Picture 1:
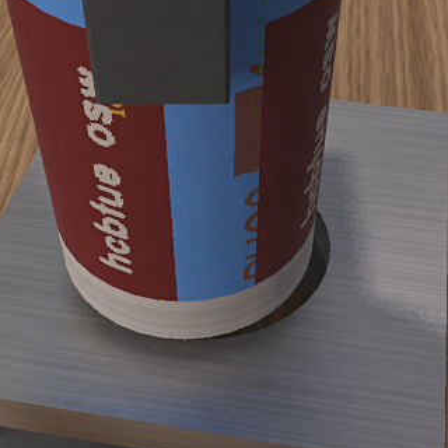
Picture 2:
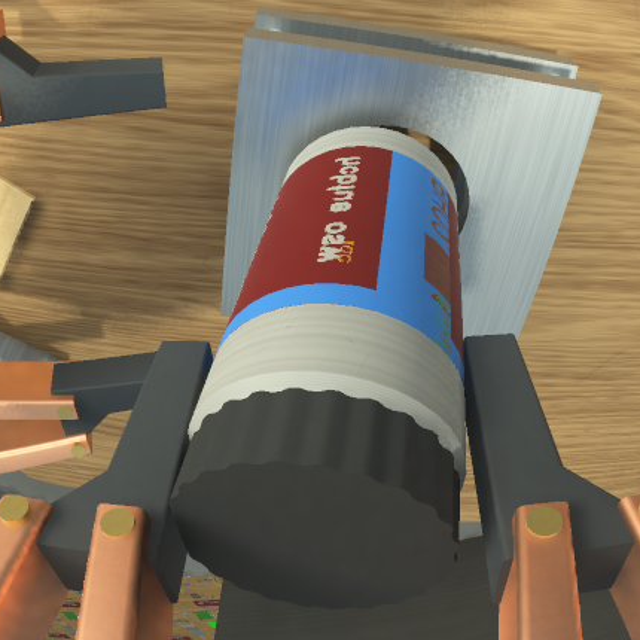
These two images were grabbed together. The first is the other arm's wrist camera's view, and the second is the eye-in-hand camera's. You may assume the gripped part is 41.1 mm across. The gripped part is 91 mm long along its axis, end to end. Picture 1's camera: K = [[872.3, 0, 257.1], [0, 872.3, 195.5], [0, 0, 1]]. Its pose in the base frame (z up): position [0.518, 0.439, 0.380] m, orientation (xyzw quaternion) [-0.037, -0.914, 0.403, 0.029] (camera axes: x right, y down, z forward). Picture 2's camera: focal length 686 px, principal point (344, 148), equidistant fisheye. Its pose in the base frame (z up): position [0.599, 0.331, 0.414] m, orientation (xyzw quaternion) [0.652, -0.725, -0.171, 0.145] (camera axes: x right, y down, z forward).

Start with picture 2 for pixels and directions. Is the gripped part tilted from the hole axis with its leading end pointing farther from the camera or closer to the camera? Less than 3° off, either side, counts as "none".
none
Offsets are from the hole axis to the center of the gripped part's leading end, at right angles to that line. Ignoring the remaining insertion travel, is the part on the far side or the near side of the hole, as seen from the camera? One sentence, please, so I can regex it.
It is on the near side.
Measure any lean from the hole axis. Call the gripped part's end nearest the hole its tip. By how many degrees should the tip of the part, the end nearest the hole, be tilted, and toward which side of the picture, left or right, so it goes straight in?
6° to the left
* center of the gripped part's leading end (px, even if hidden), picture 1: (189, 241)
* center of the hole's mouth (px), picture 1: (207, 241)
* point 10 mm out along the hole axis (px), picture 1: (206, 198)
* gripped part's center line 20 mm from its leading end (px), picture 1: (185, 157)
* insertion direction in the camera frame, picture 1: [-0.02, 0.74, 0.67]
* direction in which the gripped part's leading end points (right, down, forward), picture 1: [-0.03, 0.67, 0.74]
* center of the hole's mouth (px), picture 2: (381, 206)
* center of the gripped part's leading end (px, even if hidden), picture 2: (369, 202)
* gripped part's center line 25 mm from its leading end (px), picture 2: (359, 264)
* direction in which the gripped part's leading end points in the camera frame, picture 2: [0.11, -0.44, 0.89]
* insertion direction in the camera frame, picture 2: [0.01, -0.44, 0.90]
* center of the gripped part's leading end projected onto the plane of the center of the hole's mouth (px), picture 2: (369, 196)
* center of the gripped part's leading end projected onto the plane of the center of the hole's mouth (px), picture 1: (189, 254)
